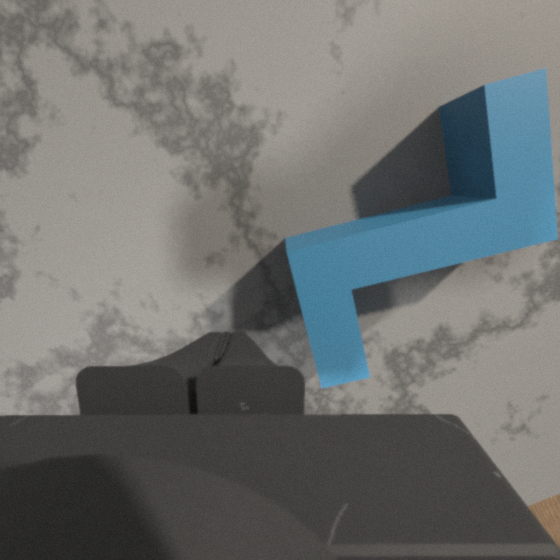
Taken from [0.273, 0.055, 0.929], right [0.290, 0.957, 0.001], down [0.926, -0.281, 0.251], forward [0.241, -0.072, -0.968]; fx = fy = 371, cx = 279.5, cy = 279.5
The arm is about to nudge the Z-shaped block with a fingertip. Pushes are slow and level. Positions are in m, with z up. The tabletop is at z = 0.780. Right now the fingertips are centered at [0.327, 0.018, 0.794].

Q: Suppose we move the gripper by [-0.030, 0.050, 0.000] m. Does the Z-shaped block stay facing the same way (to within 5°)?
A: No.
